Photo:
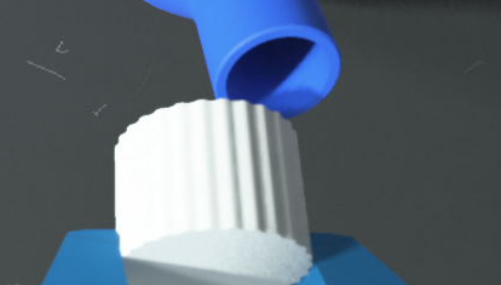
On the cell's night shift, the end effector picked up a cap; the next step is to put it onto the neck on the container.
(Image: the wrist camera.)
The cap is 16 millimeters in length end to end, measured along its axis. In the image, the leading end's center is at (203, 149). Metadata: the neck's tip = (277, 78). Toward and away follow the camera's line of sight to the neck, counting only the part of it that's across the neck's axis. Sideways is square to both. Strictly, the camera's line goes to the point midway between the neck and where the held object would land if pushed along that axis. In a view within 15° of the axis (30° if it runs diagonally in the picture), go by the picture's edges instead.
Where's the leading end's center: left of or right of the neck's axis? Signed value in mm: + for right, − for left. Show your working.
Leading end at (203, 149), neck at (277, 78)
Gap along the axis ≈ 2.9 mm
Pushed straight on, it lands at (199, 133)
Its miss has a component of 89.3 px left
Scale that way ≈ 8.93 px/mm
Offset = 89.3 / 8.93 = 10.0 mm
Answer: -10.0

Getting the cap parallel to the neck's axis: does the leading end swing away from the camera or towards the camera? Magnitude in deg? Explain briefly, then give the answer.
If it were straight, the cap would be seen about 45° from end-on
It's seen about 59° from end-on
Its tail end leans 59 - 45 = 14° away from the camera, so its leading end points towards the camera
Answer: 14 degrees away

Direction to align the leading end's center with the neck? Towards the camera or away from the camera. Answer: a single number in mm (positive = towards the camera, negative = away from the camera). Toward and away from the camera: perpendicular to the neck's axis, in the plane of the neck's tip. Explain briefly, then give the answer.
Leading end at (203, 149), neck at (277, 78)
Gap along the axis ≈ 2.9 mm
Pushed straight on, it lands at (199, 133)
Its miss has a component of 29.9 px away from the camera
Scale that way ≈ 6.22 px/mm
Offset = 29.9 / 6.22 = 4.8 mm
Answer: 4.8

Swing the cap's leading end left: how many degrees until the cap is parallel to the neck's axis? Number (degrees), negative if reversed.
9

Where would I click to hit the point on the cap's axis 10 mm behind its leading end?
(208, 224)

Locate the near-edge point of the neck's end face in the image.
(266, 31)

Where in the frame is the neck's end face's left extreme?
(215, 97)
